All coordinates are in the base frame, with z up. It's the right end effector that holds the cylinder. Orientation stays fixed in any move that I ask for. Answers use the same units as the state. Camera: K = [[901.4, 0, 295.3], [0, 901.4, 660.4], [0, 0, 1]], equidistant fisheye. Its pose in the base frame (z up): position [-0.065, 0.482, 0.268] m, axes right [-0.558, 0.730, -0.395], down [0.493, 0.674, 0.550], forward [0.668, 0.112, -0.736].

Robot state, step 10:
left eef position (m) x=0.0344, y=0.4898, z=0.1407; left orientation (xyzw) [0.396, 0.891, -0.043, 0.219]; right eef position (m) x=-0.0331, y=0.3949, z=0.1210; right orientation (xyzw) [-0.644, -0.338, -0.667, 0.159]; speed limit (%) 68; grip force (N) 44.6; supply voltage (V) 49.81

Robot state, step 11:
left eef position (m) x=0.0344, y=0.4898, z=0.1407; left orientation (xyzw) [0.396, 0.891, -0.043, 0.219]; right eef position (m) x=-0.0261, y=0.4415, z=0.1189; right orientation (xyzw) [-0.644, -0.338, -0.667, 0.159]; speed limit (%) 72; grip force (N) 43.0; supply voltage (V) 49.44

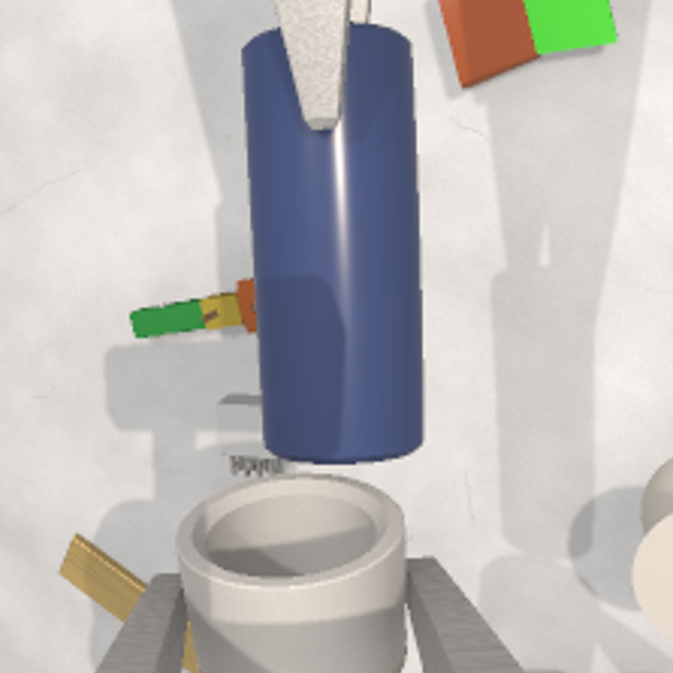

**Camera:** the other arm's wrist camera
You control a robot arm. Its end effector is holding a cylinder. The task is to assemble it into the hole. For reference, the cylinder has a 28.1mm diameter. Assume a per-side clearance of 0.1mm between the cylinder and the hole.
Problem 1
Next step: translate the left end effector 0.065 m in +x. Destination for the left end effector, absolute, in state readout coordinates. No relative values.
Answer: x=0.0994, y=0.4898, z=0.1407

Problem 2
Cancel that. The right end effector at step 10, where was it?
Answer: x=-0.0331, y=0.3949, z=0.1210

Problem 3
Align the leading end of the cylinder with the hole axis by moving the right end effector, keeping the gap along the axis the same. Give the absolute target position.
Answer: x=-0.0232, y=0.4398, z=0.1369

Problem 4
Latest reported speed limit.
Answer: 72%
